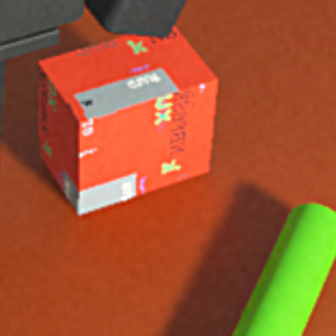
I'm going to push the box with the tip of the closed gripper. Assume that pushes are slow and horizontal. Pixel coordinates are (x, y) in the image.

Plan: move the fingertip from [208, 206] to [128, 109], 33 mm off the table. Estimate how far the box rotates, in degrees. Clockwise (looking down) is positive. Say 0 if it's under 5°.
0

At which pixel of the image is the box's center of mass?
[125, 117]
